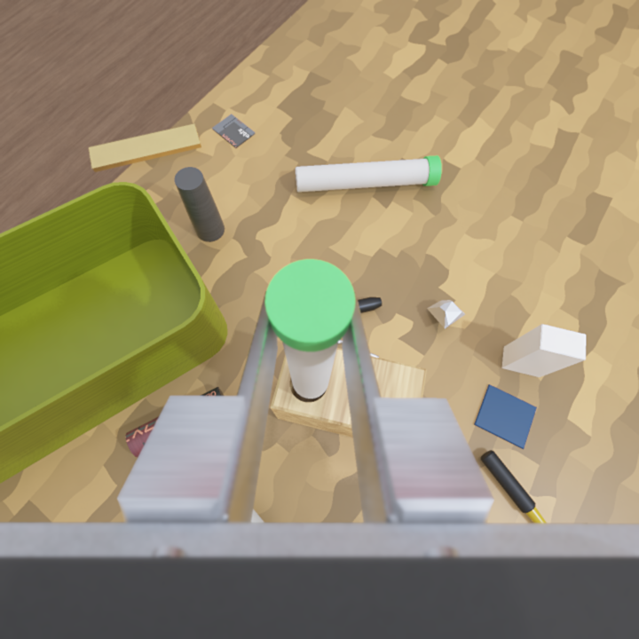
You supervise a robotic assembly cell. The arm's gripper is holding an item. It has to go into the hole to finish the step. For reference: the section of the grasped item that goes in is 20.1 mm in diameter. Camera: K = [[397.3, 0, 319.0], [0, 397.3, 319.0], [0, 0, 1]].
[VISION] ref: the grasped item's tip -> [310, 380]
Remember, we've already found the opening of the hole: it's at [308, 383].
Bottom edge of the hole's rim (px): [308, 402]
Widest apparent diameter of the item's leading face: 32 px
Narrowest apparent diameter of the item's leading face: 32 px
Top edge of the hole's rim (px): [308, 364]
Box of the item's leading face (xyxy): [294, 364, 326, 396]
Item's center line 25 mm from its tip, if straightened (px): [310, 370]
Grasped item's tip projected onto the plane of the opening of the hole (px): [310, 383]
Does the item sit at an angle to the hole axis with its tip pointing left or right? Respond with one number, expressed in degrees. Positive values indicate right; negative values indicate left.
0
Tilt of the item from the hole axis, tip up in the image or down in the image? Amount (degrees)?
1 degree up
